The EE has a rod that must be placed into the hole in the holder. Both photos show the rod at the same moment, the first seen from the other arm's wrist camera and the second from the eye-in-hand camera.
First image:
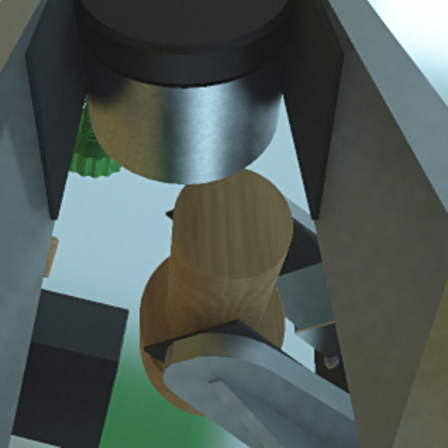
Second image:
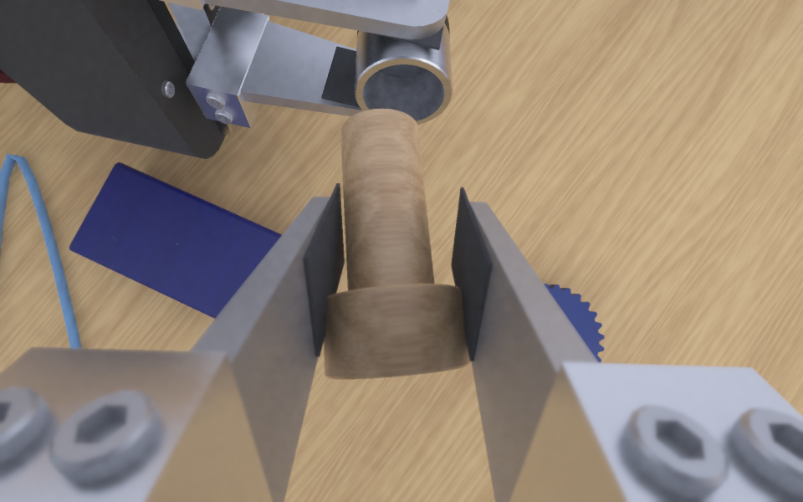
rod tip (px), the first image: (233, 218)
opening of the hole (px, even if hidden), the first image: (184, 107)
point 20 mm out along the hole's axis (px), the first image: (184, 185)
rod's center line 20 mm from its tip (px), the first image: (221, 269)
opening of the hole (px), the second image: (403, 96)
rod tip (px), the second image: (379, 132)
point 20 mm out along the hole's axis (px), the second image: (403, 156)
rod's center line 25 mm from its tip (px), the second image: (386, 225)
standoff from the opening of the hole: 19 mm
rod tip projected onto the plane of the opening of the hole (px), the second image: (380, 73)
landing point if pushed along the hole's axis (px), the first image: (239, 145)
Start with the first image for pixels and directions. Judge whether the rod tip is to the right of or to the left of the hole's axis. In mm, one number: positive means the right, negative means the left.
8
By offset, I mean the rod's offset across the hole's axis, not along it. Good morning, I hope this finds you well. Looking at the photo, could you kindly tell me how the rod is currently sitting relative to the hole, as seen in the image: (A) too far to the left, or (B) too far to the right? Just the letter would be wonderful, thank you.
B
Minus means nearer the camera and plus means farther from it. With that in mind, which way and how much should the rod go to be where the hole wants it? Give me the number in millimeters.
+7 mm
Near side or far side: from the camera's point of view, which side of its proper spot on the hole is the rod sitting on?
Near side
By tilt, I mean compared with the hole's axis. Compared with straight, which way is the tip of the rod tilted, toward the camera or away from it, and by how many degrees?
Toward the camera, 5°
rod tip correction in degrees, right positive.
-3
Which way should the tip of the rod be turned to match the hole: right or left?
Left
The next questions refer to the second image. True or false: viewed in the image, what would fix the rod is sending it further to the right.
True
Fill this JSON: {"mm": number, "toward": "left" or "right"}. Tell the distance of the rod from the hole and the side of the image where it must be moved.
{"mm": 6, "toward": "right"}
